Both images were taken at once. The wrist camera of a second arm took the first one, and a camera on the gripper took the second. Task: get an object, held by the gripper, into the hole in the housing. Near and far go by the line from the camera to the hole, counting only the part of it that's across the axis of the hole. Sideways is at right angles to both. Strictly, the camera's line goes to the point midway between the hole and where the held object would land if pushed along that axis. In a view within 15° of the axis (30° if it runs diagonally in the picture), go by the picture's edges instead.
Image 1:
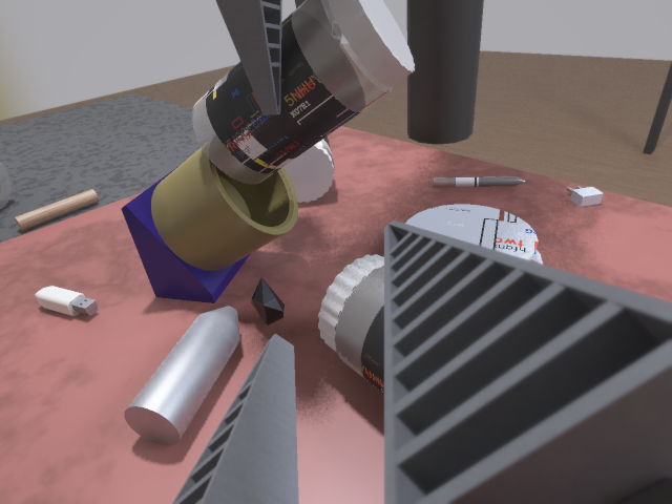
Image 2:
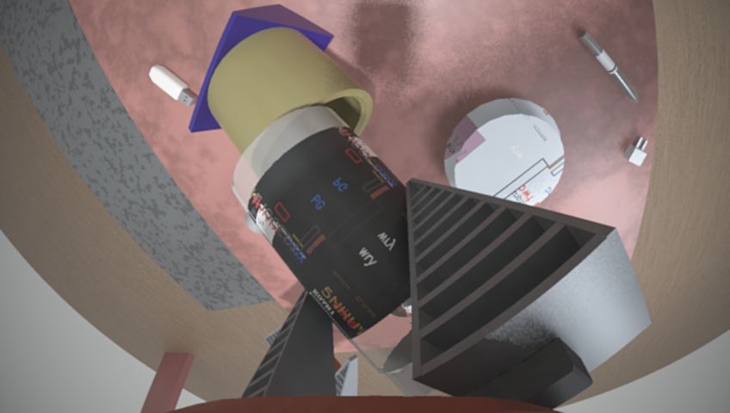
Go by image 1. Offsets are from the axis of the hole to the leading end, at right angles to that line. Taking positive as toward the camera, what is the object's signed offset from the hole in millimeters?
+1 mm
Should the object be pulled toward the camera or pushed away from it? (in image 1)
pushed
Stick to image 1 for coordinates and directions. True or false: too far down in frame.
False
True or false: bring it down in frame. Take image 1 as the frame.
True
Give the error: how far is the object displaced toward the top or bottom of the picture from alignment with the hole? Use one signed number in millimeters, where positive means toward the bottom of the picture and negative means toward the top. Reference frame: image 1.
-26 mm
